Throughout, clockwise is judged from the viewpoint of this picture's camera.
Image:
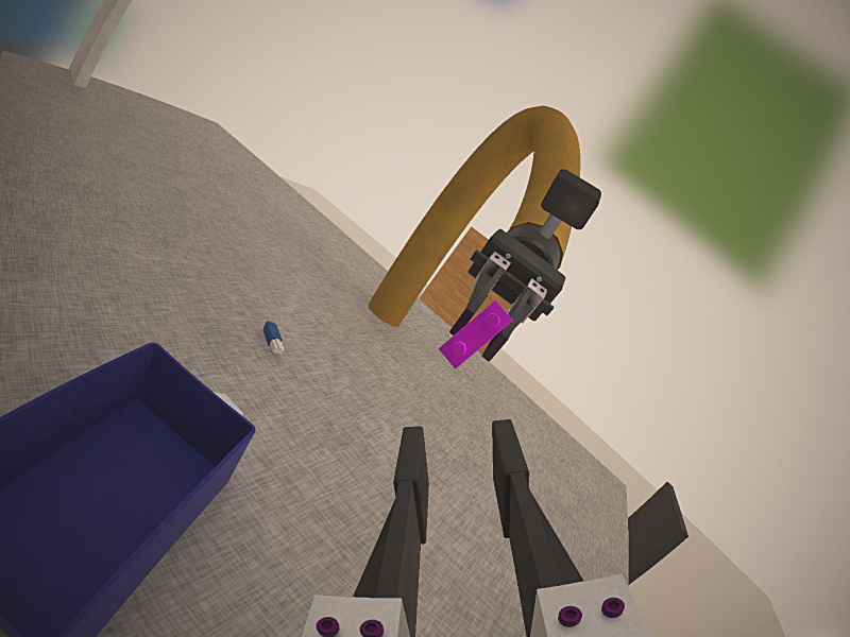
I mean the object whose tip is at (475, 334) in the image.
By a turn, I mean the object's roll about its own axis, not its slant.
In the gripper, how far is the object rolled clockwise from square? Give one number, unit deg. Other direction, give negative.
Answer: 13.3
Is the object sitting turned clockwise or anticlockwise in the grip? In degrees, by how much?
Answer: clockwise, 13.3 deg
